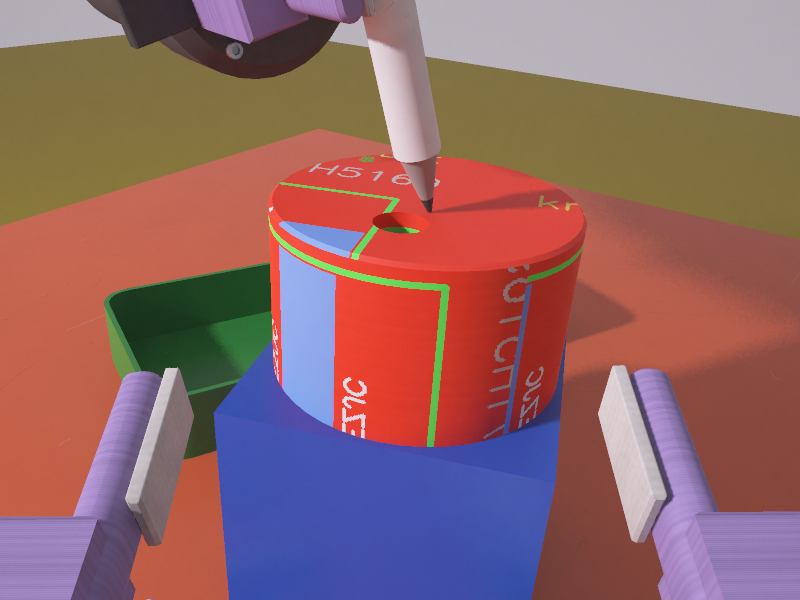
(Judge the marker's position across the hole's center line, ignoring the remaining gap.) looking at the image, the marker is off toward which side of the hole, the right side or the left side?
the right side
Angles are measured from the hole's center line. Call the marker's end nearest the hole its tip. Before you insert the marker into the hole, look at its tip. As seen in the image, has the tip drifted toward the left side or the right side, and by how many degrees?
The right side, 14 degrees
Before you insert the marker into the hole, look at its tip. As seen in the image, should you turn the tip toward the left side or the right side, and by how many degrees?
The left side, 14 degrees
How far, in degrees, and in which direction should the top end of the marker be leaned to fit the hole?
14° to the right
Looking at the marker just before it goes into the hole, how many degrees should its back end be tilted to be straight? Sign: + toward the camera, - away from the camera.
-11°
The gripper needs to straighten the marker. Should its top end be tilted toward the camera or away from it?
away
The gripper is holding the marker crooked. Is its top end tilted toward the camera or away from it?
toward
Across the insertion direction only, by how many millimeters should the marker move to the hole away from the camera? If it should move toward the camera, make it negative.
-8.5 mm
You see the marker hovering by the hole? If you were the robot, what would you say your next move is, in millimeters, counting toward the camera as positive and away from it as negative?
+8.5 mm
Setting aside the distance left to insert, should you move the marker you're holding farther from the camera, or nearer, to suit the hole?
Nearer
